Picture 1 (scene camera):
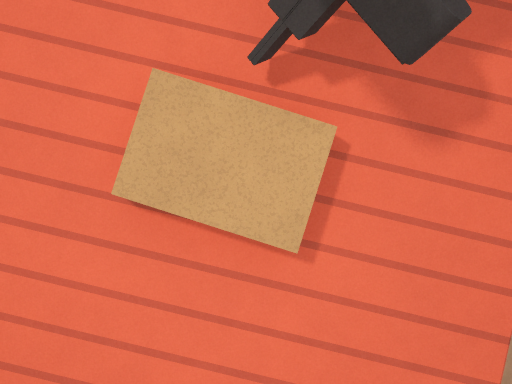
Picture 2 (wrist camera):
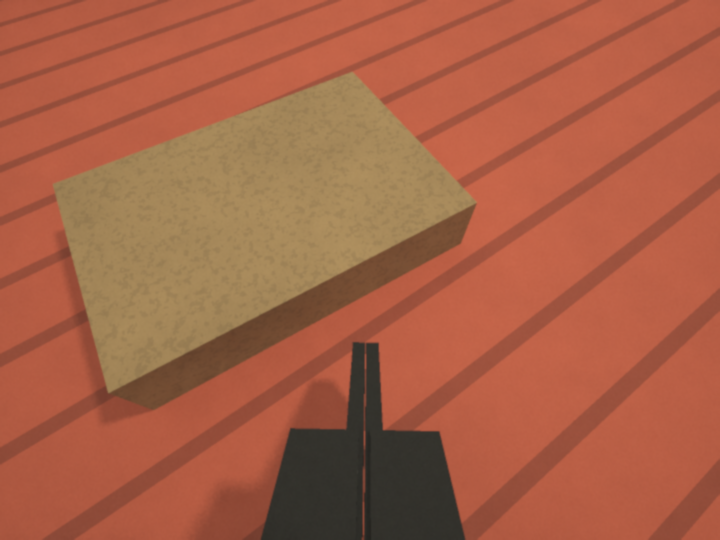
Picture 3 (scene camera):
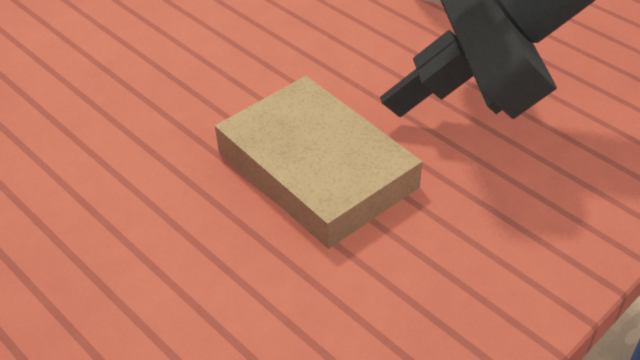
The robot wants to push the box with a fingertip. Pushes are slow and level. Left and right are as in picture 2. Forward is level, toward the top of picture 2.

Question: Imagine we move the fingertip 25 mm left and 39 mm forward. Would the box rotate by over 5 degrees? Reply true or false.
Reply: false

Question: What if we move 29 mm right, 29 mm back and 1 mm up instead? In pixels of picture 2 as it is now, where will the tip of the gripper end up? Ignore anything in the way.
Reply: (478, 486)
